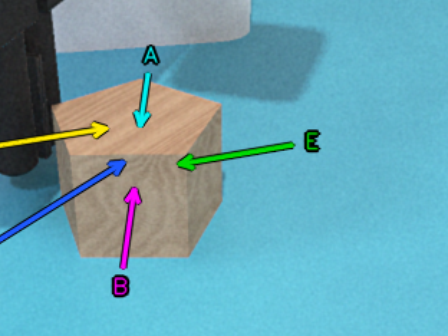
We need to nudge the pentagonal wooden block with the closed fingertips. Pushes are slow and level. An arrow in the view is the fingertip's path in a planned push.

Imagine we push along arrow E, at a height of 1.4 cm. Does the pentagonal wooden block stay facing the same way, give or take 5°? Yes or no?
Yes
